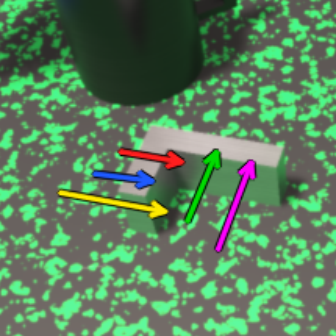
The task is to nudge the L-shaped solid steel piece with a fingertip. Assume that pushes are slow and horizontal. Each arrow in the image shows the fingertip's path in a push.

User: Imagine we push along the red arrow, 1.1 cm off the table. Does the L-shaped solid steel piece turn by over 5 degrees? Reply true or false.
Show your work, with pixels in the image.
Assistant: The push goes from [121, 151] to [181, 161].
In the image, it goes mostly right.
The center of mass is at [196, 173]. Projected to the push's height, it's at [197, 180].
The push's line passes above the center of mass.
Pushing right, above the center of mass, turns it clockwise.
Answer: true
